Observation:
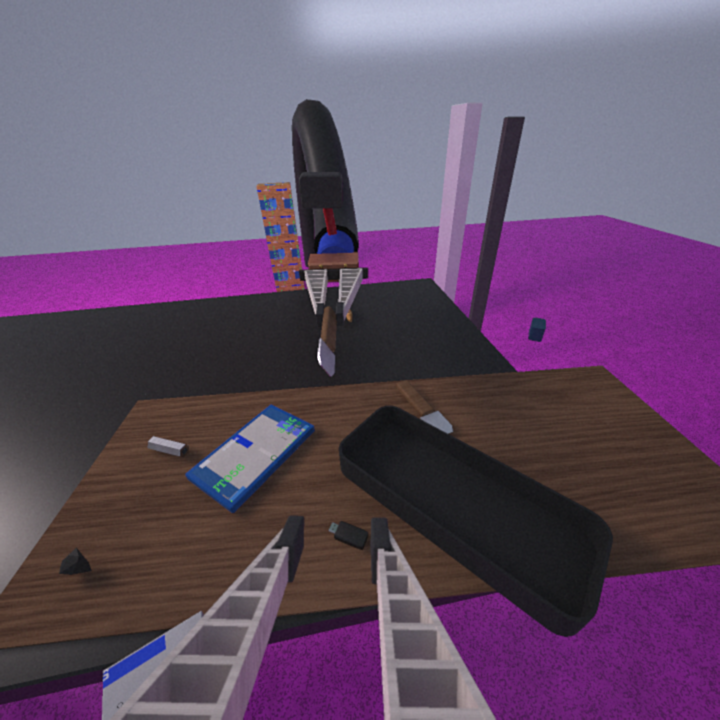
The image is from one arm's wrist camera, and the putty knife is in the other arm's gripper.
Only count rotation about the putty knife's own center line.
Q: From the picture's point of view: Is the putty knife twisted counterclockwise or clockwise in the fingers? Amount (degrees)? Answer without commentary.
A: 27.4 degrees counterclockwise
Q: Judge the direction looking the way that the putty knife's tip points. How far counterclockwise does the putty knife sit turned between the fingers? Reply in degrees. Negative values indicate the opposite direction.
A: -27.4
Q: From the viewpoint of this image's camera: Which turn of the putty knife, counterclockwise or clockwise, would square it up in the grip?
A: Clockwise
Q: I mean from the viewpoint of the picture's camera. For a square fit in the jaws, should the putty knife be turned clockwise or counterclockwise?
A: Clockwise
